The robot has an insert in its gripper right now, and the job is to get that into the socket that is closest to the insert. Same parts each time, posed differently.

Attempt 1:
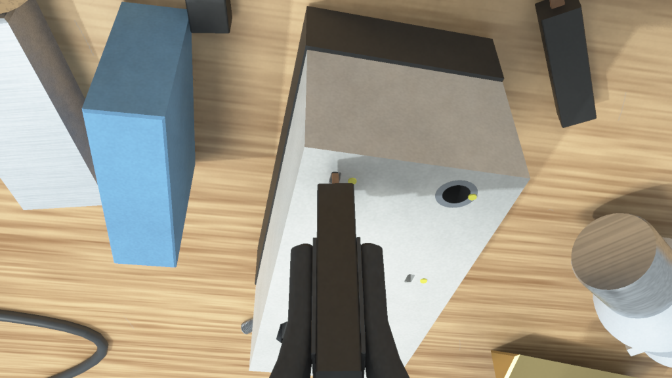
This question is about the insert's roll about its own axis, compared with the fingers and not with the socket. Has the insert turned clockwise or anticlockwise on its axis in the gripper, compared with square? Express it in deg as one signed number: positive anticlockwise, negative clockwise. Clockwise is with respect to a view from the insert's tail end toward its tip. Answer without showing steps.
0
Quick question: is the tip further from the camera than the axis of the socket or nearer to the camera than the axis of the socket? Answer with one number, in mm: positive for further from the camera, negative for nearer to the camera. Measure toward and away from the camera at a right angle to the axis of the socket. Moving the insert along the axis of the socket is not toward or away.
0
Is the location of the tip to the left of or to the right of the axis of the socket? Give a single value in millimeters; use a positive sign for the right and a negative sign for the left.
0
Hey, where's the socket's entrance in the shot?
(335, 178)

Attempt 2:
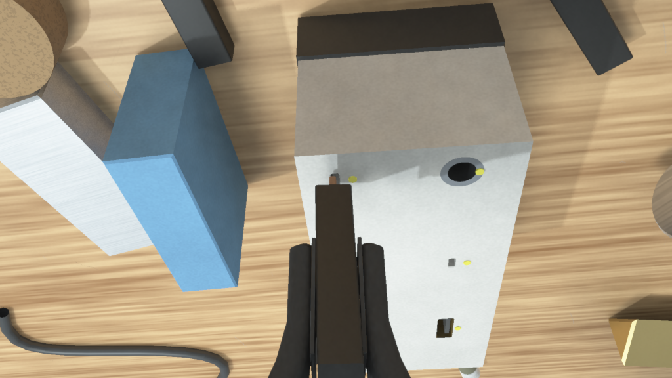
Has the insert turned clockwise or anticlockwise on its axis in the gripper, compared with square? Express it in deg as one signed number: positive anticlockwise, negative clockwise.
0
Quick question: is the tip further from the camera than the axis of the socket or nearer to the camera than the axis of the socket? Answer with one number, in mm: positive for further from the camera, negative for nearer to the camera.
-1
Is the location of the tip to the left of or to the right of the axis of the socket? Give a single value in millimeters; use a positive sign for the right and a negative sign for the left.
-1
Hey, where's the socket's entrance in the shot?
(335, 179)
